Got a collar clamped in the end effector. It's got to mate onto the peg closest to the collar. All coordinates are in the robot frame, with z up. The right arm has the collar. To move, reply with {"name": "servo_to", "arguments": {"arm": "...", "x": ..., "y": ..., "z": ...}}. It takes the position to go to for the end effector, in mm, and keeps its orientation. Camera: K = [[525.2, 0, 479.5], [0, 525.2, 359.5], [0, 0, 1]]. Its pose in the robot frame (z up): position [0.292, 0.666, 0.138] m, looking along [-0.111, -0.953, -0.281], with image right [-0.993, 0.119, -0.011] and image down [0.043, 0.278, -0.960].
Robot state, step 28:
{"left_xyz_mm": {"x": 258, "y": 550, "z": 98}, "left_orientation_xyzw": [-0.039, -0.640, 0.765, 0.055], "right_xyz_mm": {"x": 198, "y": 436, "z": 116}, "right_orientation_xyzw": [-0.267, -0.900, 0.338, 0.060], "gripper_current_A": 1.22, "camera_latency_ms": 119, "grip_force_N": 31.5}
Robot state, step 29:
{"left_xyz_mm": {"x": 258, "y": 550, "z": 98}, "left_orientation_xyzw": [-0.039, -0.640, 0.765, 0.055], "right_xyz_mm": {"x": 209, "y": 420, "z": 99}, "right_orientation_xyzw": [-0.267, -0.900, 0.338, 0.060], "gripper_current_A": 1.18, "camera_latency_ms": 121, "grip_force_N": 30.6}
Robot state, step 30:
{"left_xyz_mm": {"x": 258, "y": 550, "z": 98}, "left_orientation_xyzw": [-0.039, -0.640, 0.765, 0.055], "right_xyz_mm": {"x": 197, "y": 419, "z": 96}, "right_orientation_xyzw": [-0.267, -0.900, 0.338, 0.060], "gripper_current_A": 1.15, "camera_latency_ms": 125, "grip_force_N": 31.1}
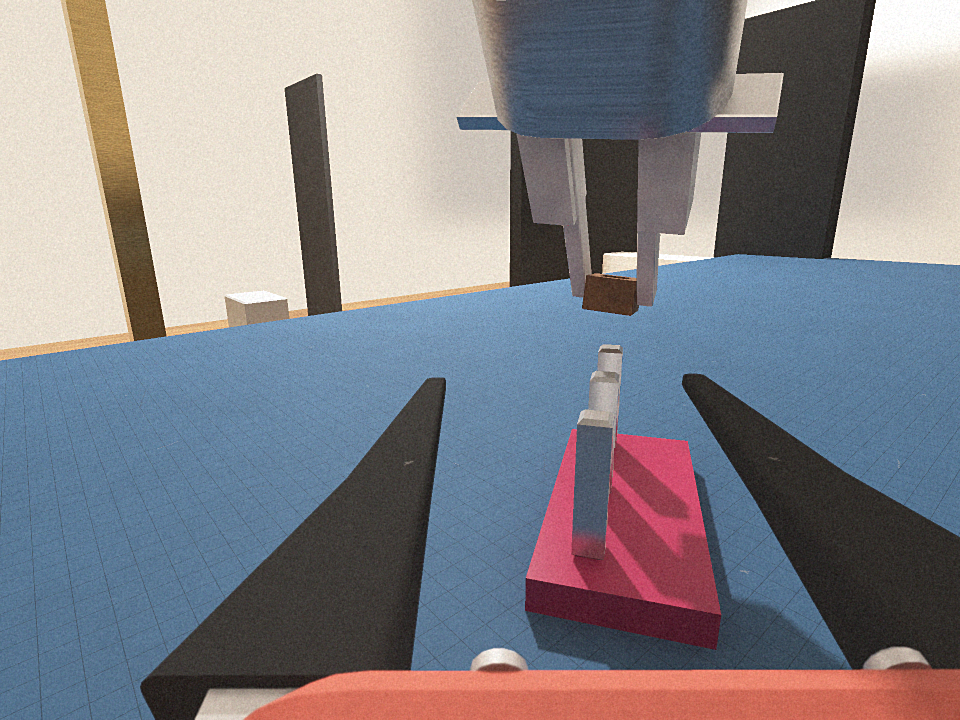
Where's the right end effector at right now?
{"x": 197, "y": 419, "z": 96}
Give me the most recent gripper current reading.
1.15 A
